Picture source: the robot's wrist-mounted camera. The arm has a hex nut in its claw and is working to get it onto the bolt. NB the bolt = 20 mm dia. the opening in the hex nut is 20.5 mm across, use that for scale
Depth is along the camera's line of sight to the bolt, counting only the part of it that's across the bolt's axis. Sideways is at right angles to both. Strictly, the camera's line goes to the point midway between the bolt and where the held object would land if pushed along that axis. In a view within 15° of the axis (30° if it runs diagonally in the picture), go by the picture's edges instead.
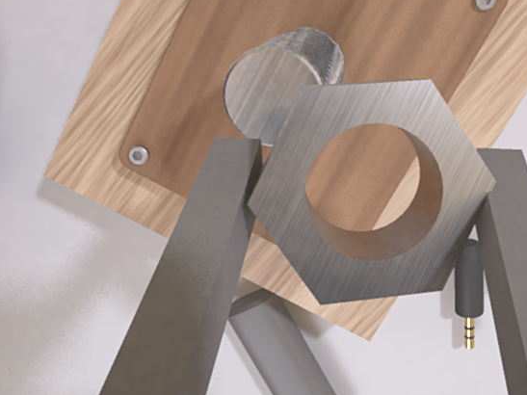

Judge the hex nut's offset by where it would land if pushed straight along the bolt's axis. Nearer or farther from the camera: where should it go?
nearer
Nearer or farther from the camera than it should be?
farther
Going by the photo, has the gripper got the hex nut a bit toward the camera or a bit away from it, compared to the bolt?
A bit away from the camera, 1.4 mm.
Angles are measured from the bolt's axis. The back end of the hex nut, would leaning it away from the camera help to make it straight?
Yes
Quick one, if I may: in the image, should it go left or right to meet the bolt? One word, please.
left
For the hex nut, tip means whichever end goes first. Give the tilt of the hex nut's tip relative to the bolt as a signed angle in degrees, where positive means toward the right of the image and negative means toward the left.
-5°
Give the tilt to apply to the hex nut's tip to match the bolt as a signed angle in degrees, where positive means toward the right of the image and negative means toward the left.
+5°
